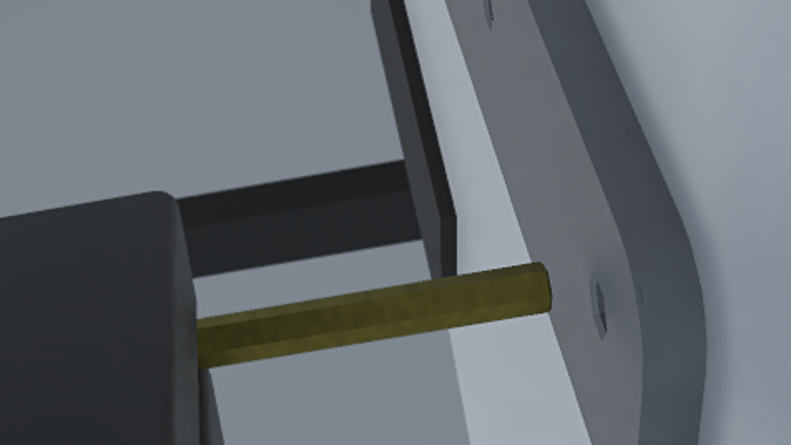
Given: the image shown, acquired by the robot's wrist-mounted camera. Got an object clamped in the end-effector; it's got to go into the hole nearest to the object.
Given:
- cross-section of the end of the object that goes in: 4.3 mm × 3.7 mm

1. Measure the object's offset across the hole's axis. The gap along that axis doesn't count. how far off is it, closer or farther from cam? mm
farther, 1.1 mm
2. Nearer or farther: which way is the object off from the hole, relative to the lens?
Farther
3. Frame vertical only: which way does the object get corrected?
Toward the bottom
